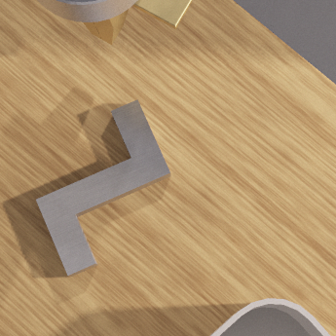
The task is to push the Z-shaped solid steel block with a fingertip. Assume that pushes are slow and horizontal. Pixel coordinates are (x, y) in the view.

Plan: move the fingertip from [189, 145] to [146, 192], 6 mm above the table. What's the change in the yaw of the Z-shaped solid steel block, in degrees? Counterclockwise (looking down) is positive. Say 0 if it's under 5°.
-13
